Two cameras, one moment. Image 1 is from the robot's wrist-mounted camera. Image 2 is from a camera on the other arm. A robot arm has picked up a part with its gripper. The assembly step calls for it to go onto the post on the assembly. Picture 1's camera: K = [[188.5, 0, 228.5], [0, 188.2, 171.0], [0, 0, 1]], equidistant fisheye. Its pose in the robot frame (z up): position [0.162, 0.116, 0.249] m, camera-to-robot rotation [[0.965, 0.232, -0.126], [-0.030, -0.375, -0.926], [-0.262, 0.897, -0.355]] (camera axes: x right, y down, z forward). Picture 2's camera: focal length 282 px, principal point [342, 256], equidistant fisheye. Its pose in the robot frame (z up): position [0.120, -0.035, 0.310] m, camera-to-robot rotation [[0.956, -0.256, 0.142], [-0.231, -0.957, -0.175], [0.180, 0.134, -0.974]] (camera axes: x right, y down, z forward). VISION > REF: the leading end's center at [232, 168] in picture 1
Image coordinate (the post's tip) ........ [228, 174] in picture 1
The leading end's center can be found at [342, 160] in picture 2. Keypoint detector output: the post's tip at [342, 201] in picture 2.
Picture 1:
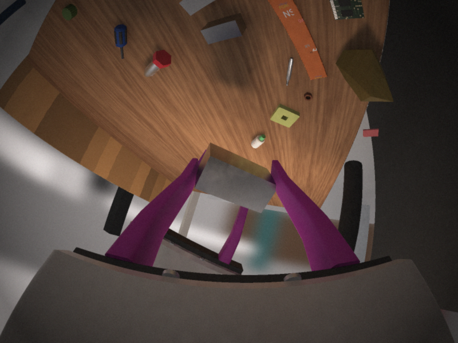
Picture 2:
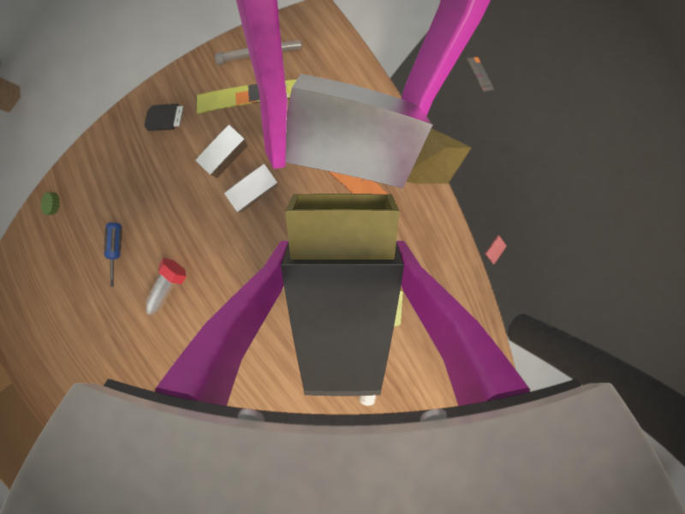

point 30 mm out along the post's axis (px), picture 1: [228, 178]
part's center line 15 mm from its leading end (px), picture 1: [235, 177]
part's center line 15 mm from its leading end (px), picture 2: [352, 128]
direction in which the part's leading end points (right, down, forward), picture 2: [-0.25, 0.64, 0.72]
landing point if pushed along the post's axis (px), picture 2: [342, 195]
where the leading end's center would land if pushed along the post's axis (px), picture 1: [232, 167]
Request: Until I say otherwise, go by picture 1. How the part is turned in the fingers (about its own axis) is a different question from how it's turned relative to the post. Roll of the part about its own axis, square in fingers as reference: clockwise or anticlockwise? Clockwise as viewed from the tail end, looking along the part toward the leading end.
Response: clockwise
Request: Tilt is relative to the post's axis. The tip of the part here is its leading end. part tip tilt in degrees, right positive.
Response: -6
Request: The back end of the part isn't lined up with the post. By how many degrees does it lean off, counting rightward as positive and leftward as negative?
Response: +6°
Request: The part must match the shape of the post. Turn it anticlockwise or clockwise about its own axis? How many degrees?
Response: 2° clockwise
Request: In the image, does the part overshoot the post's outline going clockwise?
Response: No.
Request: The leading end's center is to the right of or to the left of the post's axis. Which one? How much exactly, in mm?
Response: 3 mm right
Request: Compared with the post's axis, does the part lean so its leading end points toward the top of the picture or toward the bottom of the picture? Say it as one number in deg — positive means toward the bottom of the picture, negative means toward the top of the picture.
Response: -20
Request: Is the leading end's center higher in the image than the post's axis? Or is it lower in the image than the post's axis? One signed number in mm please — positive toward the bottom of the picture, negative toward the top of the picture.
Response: -6
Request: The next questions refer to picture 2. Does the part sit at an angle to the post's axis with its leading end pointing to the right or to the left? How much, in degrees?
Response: 15° left
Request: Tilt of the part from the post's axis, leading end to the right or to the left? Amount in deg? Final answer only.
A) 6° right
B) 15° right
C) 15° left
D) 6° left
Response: C
